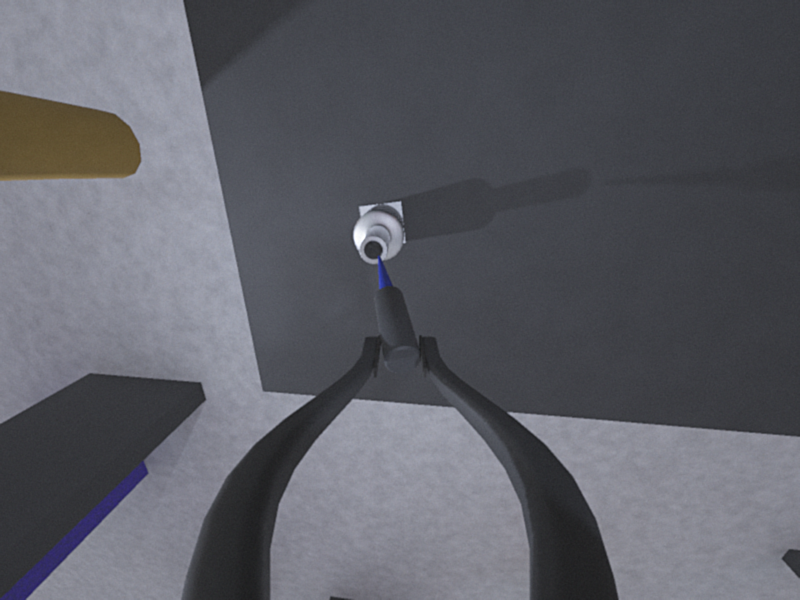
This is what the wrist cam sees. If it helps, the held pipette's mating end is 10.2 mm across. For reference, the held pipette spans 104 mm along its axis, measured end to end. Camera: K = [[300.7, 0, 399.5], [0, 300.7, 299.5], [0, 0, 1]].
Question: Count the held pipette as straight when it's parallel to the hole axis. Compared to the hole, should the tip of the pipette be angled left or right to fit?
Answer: Right.
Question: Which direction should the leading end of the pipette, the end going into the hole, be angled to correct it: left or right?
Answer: right
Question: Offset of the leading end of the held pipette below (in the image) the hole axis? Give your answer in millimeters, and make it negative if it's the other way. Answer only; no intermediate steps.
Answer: 3.0
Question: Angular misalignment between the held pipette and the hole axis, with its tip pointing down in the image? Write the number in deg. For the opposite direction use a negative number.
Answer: -14
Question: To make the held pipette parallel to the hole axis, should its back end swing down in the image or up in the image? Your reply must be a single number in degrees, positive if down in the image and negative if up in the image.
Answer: -14
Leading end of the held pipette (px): (379, 256)
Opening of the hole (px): (373, 250)
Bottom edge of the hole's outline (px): (373, 259)
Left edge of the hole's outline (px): (363, 250)
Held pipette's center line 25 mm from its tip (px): (383, 274)
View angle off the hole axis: 13 degrees
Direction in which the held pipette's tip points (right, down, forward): [-0.16, -0.57, 0.81]
